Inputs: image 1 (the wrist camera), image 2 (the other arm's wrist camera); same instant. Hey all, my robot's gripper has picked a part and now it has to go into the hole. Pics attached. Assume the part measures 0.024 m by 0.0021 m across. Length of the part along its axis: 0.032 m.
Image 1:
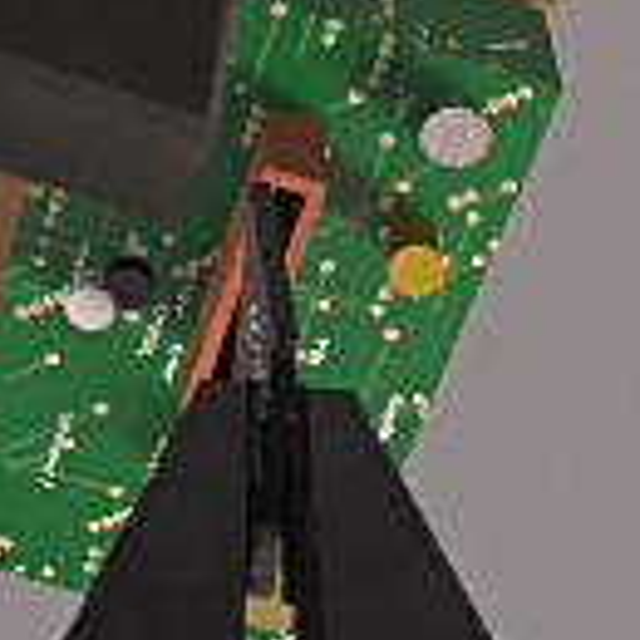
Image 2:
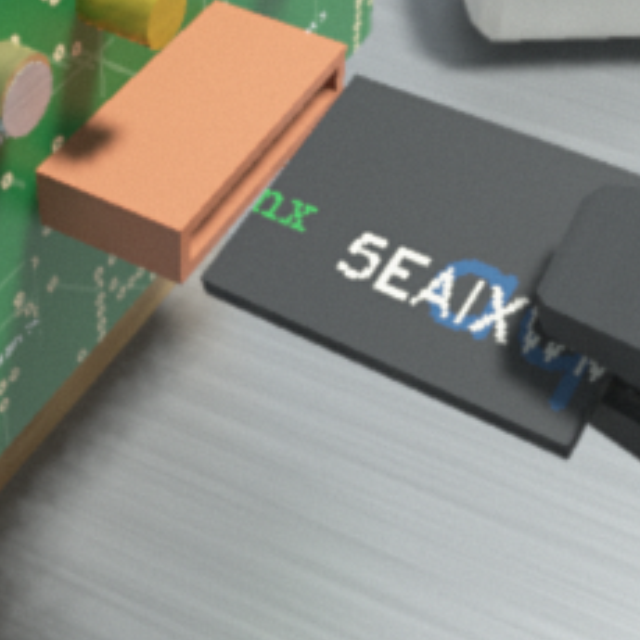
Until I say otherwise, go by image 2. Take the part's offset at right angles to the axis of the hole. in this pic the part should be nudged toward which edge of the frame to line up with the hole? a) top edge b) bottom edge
a

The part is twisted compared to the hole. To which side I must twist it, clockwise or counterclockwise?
Clockwise

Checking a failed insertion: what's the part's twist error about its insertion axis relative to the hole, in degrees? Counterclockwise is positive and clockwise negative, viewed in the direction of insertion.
13.1°

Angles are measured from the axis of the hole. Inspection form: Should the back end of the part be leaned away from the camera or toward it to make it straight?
The back end should be leaned 6.7° away from the camera.

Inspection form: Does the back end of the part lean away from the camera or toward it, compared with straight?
The back end leans 6.7° toward the camera.
